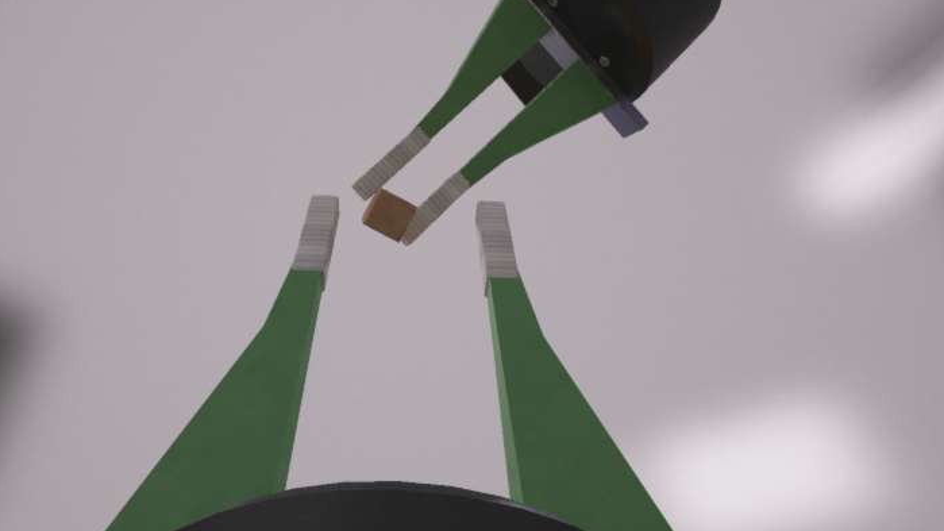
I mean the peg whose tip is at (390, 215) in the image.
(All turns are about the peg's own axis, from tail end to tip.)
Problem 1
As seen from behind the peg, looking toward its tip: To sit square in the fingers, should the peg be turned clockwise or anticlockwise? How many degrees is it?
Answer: 20° anticlockwise
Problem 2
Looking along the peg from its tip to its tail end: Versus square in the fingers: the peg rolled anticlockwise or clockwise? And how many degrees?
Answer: 20° anticlockwise
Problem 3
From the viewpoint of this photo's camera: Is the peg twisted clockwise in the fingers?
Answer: No
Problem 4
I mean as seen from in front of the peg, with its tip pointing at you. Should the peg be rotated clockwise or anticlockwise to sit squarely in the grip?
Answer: Clockwise
